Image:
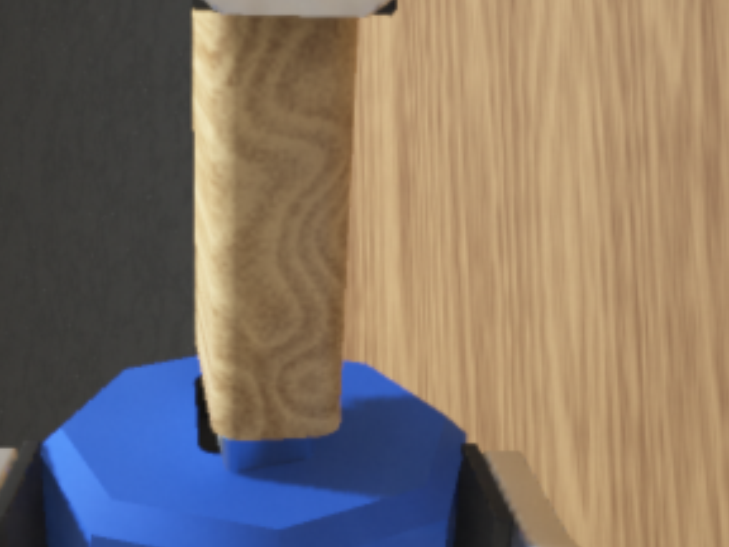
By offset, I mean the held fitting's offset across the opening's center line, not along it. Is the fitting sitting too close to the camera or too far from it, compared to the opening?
Too close
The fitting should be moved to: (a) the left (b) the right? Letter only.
a
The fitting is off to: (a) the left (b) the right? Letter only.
b
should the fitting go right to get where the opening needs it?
no
